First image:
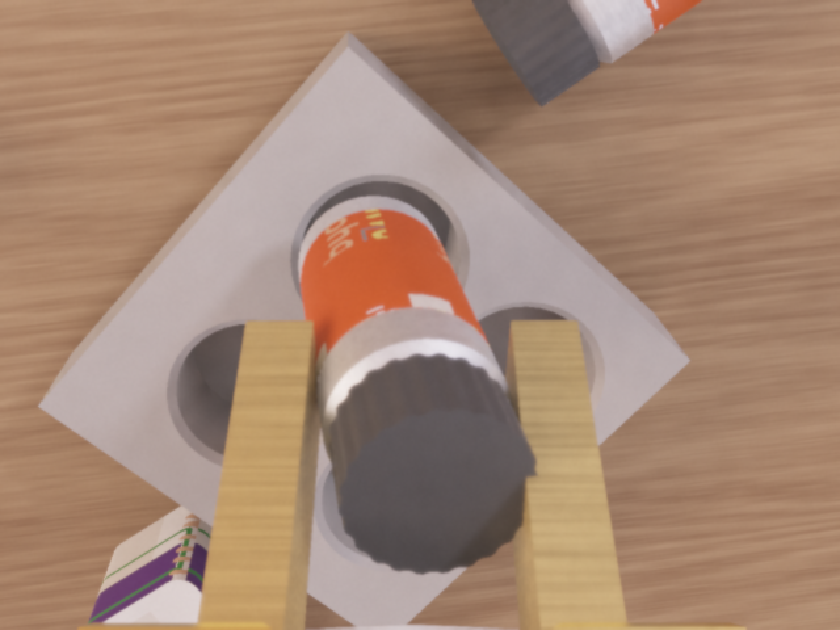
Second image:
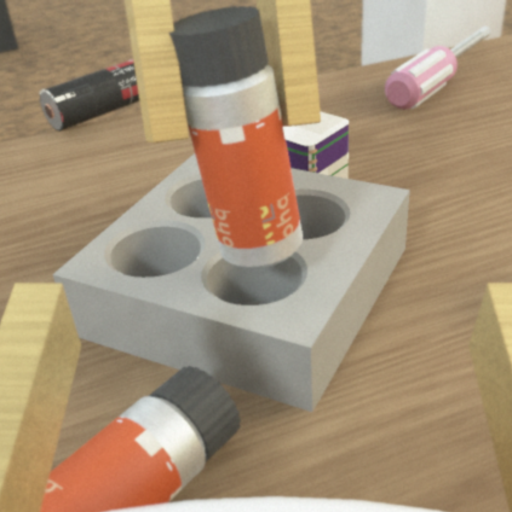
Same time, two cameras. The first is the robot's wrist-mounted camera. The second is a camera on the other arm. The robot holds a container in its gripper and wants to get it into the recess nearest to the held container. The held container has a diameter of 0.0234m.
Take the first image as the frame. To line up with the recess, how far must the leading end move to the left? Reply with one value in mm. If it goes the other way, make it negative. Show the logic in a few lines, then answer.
Leading end at (369, 259), recess at (380, 262)
Gap along the axis ≈ 10.1 mm
Pushed straight in, it lands at (368, 240)
Its miss has a component of 10.8 px to the left
Scale that way ≈ 5.74 px/mm
Offset = 10.8 / 5.74 = 1.9 mm
So: -1.9
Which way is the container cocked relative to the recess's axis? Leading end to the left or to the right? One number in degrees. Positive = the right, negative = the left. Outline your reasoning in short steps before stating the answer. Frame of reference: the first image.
Leading end at (369, 259)
50 mm back along its center line: (419, 427)
If it were straight, that would be at (376, 393)
The difference has a component of 40.5 px to the right
At about 8.4 px/mm, that's 40.5 / 8.4 = 4.8 mm
Its rear end leans asin(4.8 / 50) = 6° that way, so its leading end points to the left
So: -6
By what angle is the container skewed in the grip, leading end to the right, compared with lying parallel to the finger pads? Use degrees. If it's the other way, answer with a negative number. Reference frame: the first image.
-9
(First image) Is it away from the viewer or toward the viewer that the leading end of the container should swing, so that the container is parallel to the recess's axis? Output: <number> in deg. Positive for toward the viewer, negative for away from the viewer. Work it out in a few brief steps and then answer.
If it were straight, the container would be seen about 18° from end-on
It's seen about 25° from end-on
Its rear end leans 25 - 18 = 7° away from the viewer, so its leading end points toward the viewer
So: -7
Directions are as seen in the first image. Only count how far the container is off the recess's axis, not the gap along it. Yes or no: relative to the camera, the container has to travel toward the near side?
No
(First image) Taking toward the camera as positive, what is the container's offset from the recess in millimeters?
4.1 mm
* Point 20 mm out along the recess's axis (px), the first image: (384, 303)
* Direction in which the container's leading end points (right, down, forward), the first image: [-0.16, -0.46, 0.87]
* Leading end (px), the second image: (262, 249)
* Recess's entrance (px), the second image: (254, 271)
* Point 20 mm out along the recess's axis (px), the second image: (249, 214)
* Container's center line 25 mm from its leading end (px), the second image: (245, 169)
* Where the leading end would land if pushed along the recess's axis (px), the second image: (265, 278)
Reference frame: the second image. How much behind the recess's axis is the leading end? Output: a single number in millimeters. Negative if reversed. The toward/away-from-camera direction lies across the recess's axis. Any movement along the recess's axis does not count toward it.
-3.4
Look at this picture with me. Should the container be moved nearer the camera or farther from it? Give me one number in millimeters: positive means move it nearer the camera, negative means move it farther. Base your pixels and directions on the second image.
-3.4 mm
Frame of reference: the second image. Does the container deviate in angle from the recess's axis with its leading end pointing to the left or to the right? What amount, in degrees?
7 degrees right
